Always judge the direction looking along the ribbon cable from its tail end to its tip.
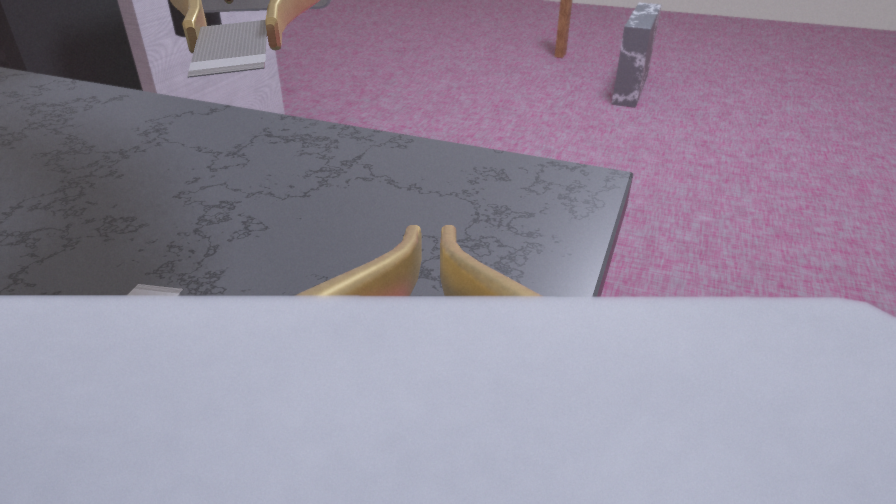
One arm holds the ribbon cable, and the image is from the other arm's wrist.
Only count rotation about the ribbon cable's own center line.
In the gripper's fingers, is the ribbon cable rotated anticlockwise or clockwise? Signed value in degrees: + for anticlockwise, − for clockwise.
-4.4

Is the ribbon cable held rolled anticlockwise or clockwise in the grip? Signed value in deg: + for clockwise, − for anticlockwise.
+4.4
